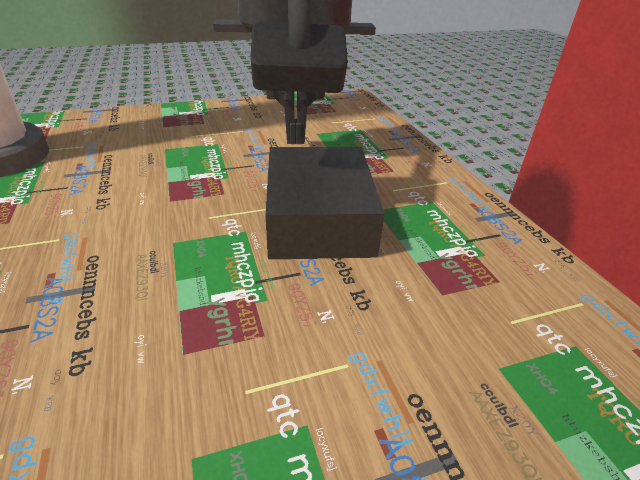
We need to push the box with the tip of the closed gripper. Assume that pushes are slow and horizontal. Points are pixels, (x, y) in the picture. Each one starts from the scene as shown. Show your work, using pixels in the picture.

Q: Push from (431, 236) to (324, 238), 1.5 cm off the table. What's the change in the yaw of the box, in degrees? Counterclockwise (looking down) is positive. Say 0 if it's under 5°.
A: Center of mass: (319, 197)
Looking along the push, its line passes 4.7 cm left of the center of mass.
Pushing on the left turns it clockwise.
Answer: -33

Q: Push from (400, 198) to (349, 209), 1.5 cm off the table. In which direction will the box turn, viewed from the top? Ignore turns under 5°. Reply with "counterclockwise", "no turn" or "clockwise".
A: Center of mass: (319, 197)
Looking along the push, its line passes 1.8 cm left of the center of mass.
Pushing on the left turns it clockwise.
Answer: clockwise
